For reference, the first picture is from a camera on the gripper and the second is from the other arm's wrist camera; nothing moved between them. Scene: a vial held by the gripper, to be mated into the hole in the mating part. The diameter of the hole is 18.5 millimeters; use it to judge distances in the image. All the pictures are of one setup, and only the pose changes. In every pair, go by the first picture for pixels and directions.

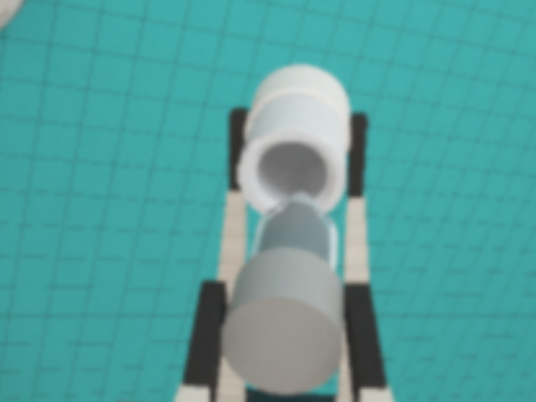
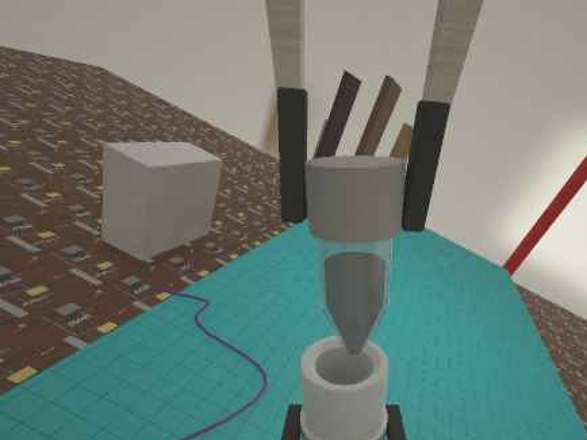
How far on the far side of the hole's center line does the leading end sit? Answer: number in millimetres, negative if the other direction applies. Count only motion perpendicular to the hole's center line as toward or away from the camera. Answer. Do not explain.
3.0
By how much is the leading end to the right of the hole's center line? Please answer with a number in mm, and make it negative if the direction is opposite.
3.2
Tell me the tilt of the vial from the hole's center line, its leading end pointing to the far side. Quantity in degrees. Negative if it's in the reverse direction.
1
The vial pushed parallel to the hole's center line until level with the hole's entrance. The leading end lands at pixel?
[302, 189]

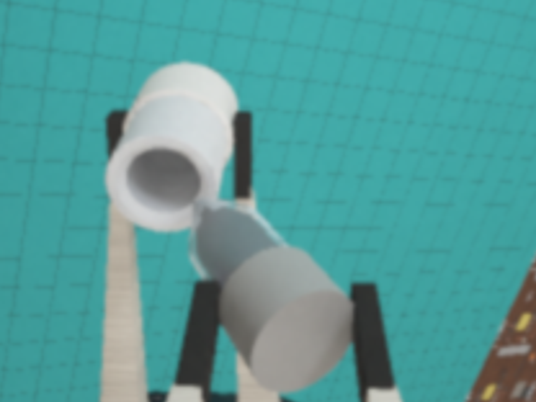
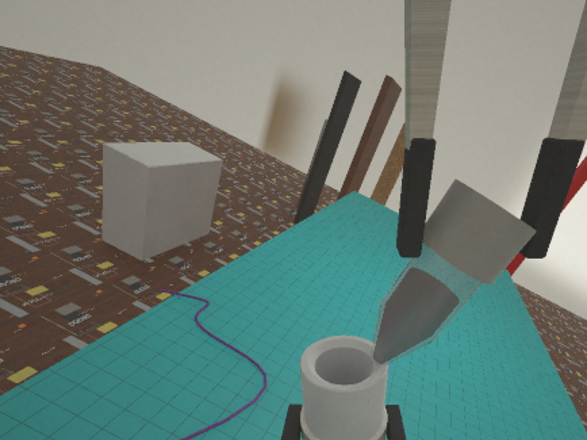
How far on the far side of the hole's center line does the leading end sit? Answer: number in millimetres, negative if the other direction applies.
0.9
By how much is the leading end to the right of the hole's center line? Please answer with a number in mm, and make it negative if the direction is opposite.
10.3
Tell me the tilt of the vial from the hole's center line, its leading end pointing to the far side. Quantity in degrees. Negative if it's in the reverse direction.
10
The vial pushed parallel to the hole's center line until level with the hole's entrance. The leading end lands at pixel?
[202, 199]

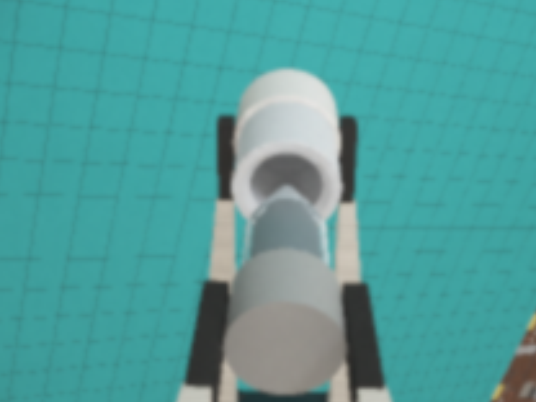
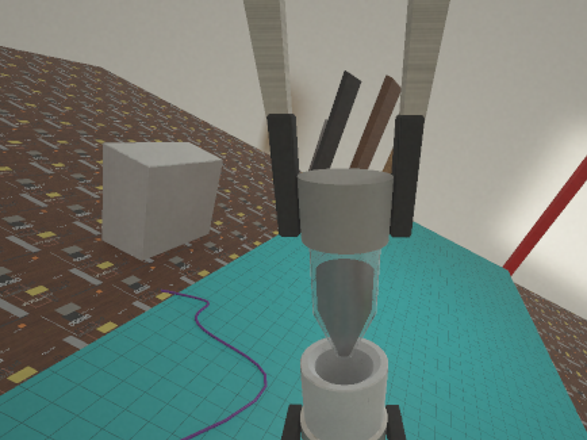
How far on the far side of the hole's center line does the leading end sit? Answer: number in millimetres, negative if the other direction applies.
0.0
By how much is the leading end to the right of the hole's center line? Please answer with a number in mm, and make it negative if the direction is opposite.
0.0
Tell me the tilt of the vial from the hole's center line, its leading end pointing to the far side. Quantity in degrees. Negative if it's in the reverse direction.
0
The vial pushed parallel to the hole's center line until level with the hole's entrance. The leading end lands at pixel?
[286, 189]

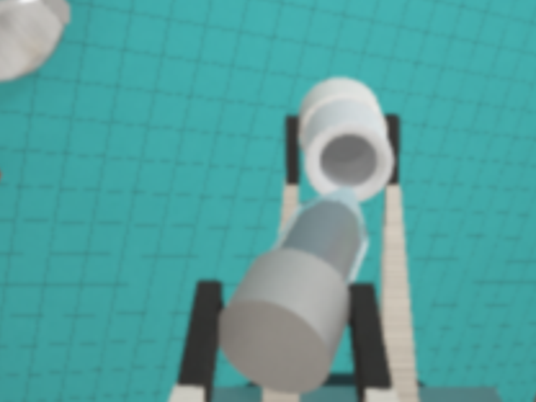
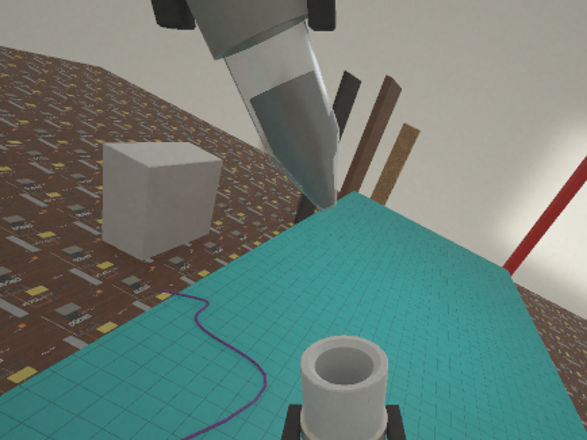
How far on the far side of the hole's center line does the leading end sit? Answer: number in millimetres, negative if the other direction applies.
-11.6
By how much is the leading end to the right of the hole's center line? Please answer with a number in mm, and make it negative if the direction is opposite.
-2.1
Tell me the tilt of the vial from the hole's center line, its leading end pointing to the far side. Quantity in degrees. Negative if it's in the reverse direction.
-3
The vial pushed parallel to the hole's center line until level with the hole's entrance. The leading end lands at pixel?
[335, 131]

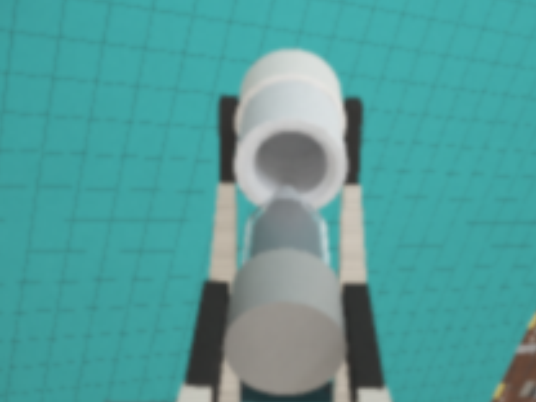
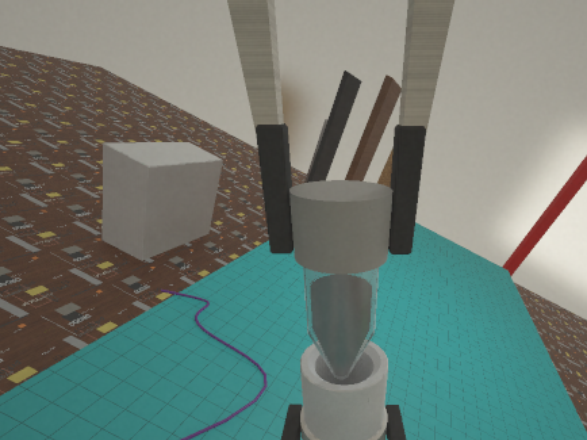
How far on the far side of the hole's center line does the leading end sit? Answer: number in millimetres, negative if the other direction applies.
6.9
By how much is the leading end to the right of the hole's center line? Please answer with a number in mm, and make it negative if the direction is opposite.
-0.9
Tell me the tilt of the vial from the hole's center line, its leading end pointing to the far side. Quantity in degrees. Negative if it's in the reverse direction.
0
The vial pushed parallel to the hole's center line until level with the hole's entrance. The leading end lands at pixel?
[286, 193]
